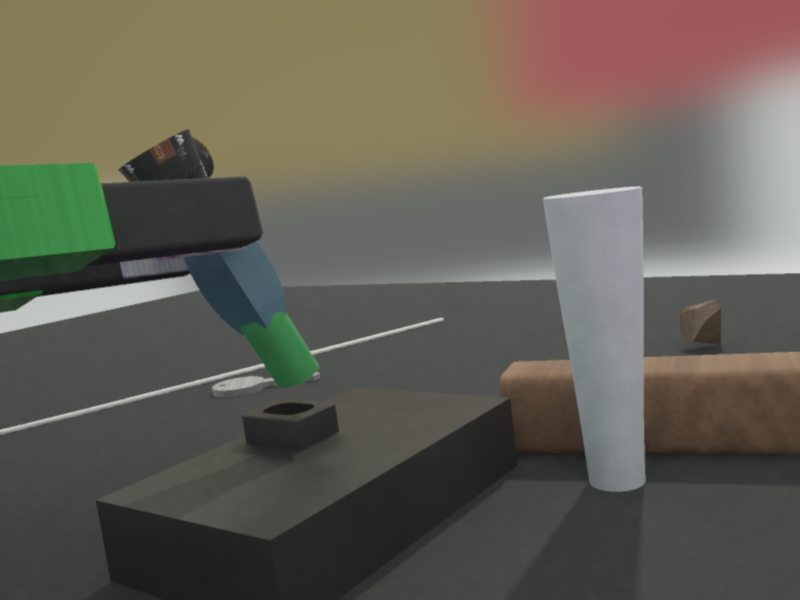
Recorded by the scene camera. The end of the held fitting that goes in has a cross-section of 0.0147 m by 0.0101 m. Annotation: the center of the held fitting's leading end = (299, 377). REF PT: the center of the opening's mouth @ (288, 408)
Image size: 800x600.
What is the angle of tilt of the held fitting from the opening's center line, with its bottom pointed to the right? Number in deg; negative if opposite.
23
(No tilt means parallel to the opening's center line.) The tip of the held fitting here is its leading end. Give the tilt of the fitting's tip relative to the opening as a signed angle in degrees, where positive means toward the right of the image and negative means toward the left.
+23°
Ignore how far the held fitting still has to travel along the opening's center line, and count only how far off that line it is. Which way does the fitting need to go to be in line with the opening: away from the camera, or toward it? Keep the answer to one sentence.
It needs to go away from the camera.
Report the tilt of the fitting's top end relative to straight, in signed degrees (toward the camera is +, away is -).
+3°
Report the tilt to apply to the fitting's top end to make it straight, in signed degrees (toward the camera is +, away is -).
-3°
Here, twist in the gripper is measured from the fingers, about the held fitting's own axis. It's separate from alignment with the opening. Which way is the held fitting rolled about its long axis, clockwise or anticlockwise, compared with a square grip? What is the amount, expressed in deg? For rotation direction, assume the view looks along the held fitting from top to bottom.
0°
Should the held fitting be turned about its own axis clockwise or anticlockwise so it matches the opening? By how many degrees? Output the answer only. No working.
7° anticlockwise
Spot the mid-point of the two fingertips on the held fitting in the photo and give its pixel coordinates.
(217, 229)
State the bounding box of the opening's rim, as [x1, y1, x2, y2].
[262, 402, 314, 415]
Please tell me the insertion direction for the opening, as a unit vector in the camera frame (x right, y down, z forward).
[0.12, 0.98, 0.14]
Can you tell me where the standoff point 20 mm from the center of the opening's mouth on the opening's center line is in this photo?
(278, 342)
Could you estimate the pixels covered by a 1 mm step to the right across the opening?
3.4
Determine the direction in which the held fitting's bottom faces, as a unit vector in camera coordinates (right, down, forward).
[0.49, 0.84, 0.24]
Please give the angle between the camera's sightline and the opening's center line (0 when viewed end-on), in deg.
75
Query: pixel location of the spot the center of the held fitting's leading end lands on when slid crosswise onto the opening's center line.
(283, 376)
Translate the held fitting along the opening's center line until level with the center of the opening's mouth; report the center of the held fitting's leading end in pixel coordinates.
(303, 409)
